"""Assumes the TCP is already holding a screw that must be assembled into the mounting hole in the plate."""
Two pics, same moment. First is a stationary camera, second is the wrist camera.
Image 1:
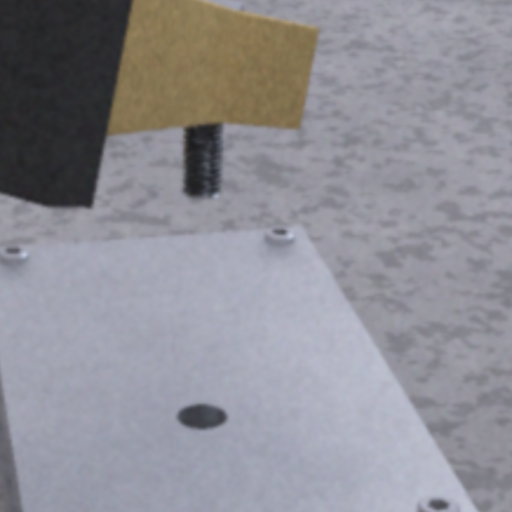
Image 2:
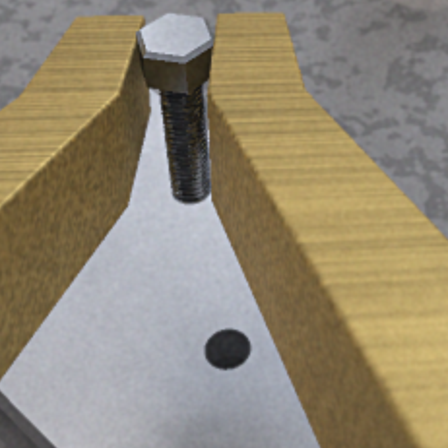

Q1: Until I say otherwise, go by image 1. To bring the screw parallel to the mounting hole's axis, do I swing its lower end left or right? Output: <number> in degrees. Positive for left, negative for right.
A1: -1

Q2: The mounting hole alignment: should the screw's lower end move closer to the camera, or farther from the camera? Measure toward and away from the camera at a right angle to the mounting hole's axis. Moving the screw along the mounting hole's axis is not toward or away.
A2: Closer

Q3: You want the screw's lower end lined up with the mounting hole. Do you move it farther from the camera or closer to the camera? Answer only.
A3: Closer

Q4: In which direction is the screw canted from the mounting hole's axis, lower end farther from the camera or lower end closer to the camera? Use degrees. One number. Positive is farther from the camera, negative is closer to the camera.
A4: -2
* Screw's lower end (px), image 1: [201, 193]
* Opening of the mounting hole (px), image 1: [202, 416]
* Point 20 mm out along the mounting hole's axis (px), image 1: [202, 291]
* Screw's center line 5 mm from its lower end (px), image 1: [202, 160]
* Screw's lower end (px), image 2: [191, 190]
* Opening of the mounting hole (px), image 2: [227, 349]
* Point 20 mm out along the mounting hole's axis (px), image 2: [221, 272]
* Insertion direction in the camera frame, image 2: [-0.04, 0.77, 0.63]
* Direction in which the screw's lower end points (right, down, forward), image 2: [-0.03, 0.80, 0.60]
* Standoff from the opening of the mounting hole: 32.5 mm
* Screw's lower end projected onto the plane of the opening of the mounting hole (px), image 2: [204, 322]
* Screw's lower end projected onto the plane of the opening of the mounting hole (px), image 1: [200, 395]

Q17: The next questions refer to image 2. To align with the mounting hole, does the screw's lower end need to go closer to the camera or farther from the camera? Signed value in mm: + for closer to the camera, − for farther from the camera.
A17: 5.6

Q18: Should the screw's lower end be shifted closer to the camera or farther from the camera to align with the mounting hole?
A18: Closer
